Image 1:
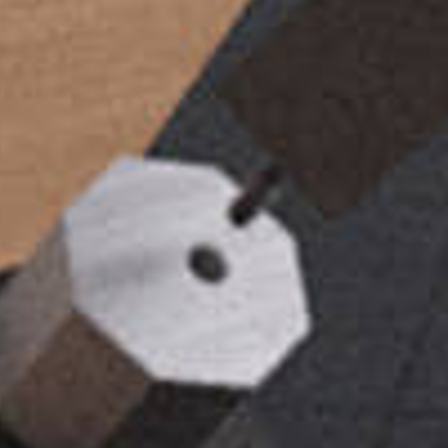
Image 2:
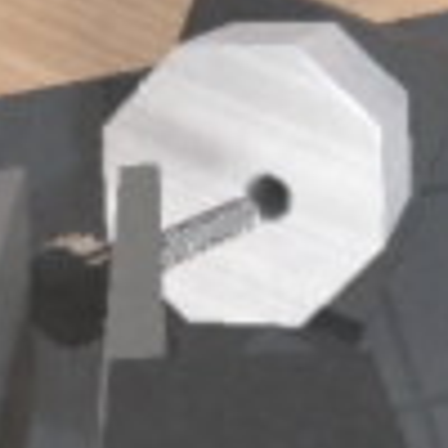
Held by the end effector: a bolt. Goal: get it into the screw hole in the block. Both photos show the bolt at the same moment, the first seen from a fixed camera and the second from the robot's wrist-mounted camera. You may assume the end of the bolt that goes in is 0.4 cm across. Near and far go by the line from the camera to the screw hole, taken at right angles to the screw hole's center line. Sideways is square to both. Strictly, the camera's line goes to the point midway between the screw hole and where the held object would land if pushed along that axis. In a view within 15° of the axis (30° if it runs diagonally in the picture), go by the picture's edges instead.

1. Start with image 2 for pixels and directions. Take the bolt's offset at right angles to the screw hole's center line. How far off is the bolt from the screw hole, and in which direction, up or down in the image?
0.8 mm up

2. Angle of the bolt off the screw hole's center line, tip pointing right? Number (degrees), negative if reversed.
+17
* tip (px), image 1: (239, 216)
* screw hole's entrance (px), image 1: (208, 264)
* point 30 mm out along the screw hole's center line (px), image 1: (310, 138)
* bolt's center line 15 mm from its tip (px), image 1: (271, 175)
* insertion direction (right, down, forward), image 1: [-0.41, 0.56, 0.72]
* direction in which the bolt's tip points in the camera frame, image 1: [-0.25, 0.38, 0.89]
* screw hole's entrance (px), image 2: (265, 199)
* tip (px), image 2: (244, 214)
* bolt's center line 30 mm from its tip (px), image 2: (77, 289)
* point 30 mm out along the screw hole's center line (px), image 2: (199, 268)
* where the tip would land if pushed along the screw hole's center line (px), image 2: (265, 192)
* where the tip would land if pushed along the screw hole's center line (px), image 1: (203, 259)

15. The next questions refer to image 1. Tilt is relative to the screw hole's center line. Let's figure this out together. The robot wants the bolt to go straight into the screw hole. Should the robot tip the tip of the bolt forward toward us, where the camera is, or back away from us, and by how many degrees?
Forward toward us, 17 degrees.

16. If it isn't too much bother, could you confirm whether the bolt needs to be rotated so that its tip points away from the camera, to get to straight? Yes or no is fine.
No
